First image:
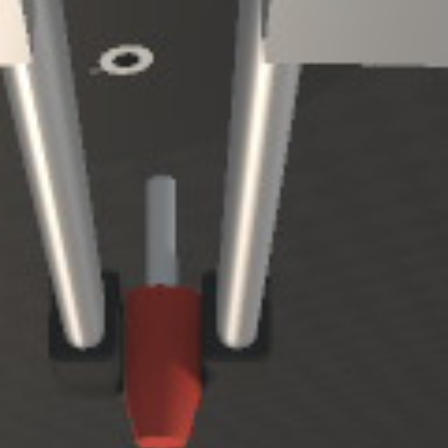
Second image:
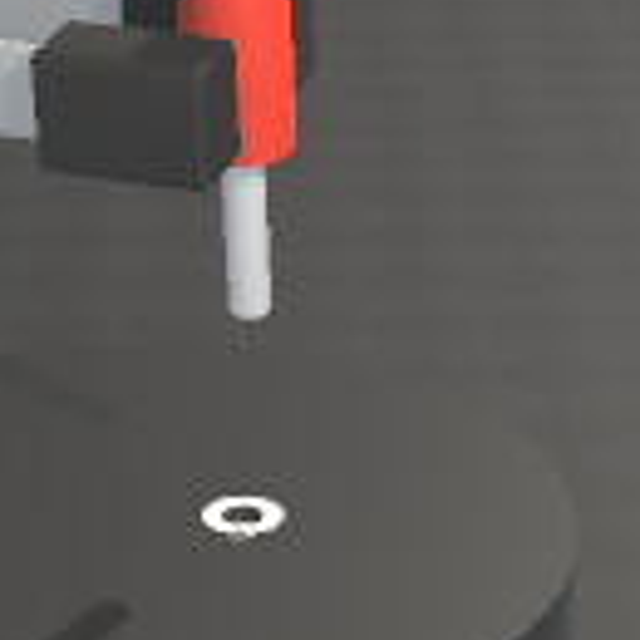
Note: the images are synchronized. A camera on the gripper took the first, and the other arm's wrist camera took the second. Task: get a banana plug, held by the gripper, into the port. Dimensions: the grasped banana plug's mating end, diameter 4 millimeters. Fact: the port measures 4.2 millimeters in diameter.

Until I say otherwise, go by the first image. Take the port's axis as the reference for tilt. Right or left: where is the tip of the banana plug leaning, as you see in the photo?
right
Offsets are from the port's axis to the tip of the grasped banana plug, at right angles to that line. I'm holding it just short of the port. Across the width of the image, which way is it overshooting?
To the right.
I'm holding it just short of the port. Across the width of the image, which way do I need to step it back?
To the left.
